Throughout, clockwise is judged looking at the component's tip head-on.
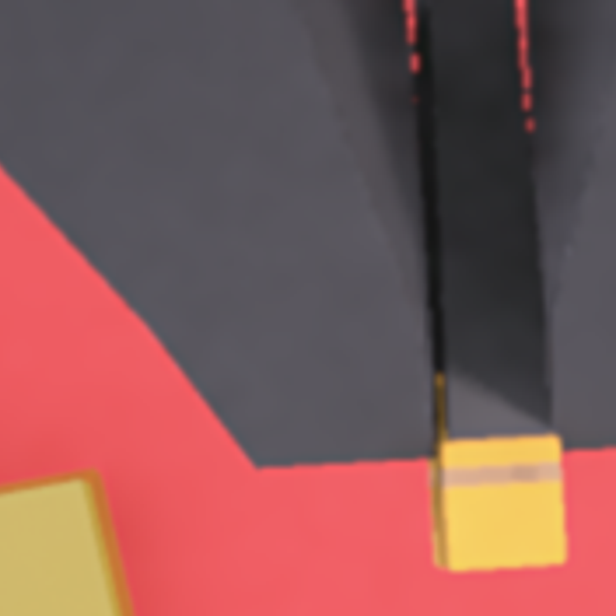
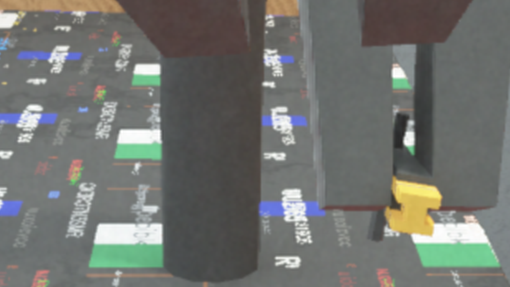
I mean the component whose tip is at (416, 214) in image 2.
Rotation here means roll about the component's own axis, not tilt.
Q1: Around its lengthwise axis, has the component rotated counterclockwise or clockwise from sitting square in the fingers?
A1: clockwise

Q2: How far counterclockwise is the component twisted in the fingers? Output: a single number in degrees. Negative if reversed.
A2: -9
